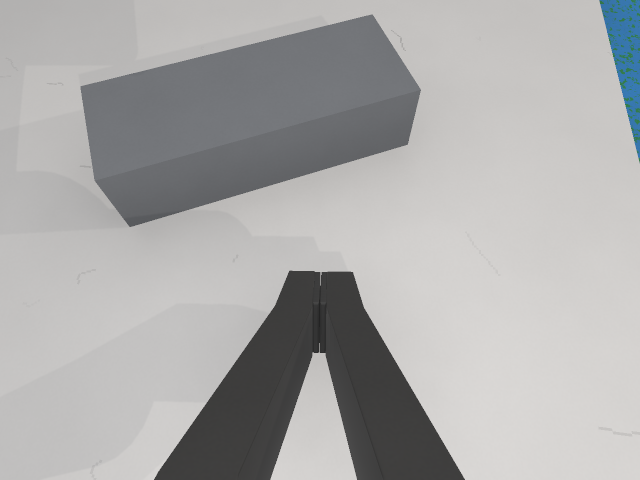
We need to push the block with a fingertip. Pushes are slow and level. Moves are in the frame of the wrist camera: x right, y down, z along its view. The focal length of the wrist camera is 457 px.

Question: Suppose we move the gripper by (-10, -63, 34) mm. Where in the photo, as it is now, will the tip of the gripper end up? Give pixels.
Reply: (293, 113)

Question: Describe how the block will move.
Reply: It slides, and turns counterclockwise by about 20° (seen from above).
